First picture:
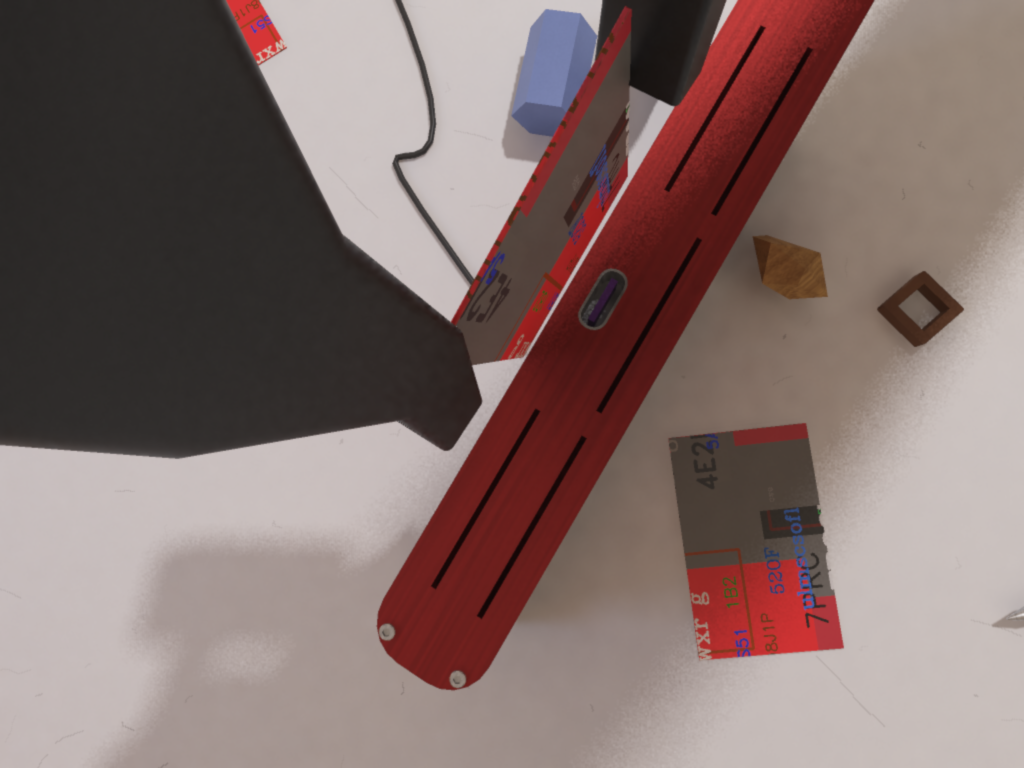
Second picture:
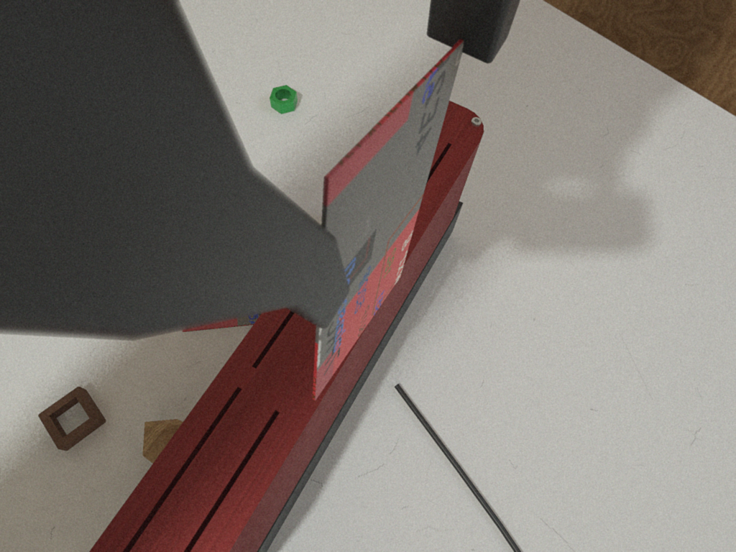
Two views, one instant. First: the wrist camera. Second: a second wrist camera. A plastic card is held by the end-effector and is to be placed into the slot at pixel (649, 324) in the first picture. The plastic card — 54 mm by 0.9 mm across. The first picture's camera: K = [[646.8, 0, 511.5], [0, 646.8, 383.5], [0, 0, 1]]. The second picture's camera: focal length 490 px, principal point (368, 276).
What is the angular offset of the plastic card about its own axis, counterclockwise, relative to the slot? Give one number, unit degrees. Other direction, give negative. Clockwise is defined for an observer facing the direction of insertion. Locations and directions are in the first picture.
-1
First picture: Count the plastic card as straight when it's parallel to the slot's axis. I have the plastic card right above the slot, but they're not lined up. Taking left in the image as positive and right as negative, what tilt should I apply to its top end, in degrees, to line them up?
-4°
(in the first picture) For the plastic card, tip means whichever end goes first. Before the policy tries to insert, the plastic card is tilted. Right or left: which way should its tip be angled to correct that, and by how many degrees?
Left, 4 degrees
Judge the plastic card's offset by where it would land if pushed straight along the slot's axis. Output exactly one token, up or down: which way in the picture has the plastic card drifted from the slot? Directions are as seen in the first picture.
up
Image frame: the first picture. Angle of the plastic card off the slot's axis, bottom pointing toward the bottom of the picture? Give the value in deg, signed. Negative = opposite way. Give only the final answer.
-11
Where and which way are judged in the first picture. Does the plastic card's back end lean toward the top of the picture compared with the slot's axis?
no
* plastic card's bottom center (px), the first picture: (573, 268)
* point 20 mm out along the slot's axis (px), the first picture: (659, 306)
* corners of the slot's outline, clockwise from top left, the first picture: (695, 239), (701, 242), (602, 411), (597, 408)
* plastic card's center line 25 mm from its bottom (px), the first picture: (564, 256)
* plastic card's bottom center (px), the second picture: (360, 332)
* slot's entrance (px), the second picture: (300, 300)
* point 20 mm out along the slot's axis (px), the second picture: (295, 274)
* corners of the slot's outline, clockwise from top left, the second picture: (338, 241), (342, 243), (257, 366), (253, 364)
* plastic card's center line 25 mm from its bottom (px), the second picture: (369, 287)
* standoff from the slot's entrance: 6.8 mm
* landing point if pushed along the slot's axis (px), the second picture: (360, 339)
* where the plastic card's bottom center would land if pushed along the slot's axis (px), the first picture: (573, 275)
